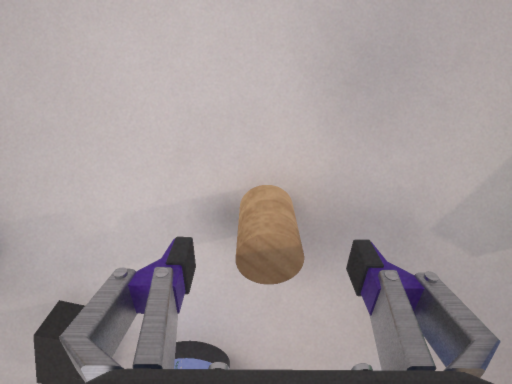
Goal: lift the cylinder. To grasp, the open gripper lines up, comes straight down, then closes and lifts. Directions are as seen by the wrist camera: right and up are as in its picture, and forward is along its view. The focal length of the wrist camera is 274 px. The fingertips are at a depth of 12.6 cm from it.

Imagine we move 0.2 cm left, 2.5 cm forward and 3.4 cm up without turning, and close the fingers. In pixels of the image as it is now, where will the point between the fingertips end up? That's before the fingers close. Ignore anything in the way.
(265, 181)

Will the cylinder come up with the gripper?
No.

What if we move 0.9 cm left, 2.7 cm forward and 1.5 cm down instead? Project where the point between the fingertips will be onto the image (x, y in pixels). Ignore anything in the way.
(252, 269)

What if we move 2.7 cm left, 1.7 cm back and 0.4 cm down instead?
(207, 273)

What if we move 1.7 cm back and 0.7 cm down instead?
(274, 280)

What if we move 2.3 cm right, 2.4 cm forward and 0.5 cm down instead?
(311, 253)

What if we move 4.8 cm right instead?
(377, 253)

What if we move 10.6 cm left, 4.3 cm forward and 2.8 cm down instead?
(96, 283)

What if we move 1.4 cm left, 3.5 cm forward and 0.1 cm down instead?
(245, 242)
